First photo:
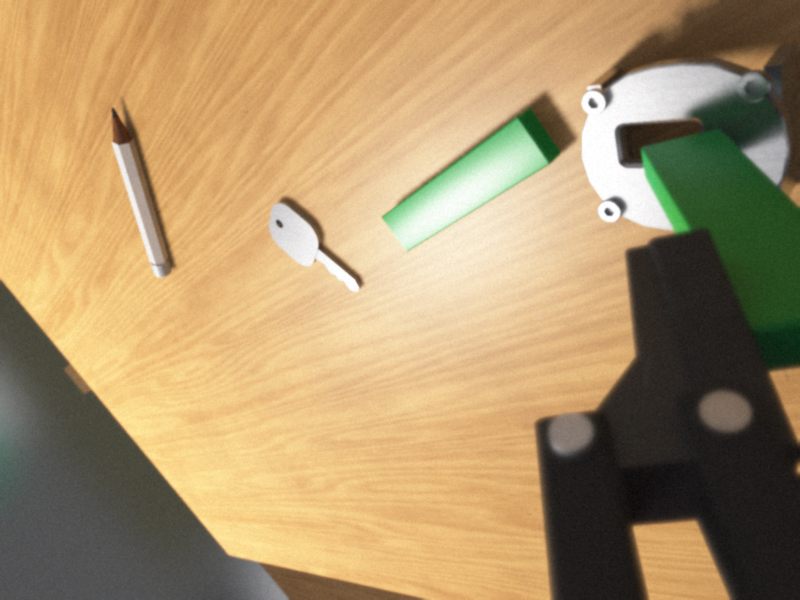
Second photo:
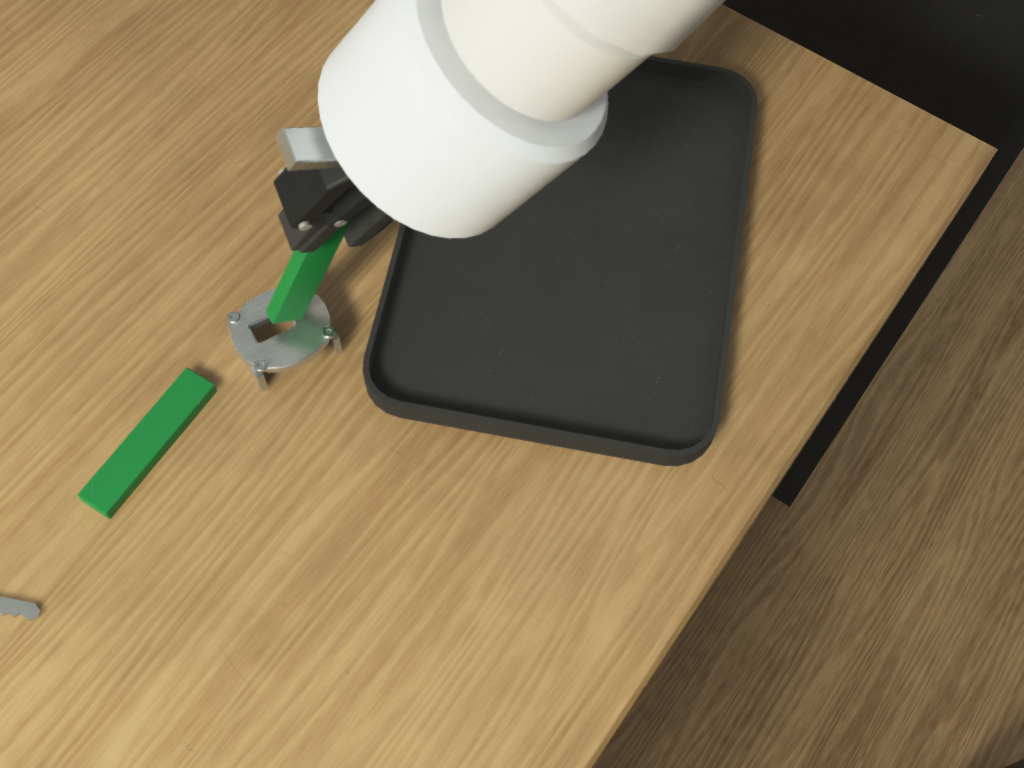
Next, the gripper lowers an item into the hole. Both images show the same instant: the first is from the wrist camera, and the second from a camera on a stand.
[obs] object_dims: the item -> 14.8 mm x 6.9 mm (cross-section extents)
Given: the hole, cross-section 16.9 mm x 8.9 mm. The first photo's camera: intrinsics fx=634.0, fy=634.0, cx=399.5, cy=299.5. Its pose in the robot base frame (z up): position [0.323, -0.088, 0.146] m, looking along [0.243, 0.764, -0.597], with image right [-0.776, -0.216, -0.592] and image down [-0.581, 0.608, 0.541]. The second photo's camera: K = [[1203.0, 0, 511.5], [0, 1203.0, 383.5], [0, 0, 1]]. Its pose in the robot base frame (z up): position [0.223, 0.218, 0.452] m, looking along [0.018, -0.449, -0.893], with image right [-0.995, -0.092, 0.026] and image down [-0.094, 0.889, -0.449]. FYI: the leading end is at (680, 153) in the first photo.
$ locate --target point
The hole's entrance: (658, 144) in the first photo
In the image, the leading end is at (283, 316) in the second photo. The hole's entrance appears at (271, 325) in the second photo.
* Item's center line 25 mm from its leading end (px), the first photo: (715, 199)
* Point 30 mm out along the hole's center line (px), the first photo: (601, 209)
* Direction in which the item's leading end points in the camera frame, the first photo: [0.14, -0.51, 0.85]
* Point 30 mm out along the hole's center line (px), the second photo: (260, 287)
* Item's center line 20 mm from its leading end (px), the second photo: (299, 283)
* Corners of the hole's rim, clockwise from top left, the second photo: (248, 326), (285, 308), (295, 324), (258, 342)
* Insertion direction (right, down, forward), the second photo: [-0.03, 0.45, 0.89]
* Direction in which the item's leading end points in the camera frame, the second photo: [-0.44, 0.63, 0.64]
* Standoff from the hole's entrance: 3.6 mm
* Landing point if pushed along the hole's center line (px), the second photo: (284, 320)
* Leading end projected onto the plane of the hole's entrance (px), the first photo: (686, 146)
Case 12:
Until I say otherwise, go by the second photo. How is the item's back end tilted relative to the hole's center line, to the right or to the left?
Right
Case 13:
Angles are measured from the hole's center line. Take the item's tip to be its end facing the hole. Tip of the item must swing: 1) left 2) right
2
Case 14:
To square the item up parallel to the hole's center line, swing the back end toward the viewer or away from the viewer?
Toward
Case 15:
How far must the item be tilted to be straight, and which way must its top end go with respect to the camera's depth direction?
8 degrees, top end toward the camera
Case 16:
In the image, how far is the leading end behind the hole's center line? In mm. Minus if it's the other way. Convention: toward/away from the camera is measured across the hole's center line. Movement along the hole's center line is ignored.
+0.6
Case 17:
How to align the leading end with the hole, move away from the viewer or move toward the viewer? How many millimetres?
0.6 mm toward
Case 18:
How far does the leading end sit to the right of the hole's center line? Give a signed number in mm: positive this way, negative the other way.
+5.6
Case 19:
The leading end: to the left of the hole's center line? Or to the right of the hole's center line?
Right
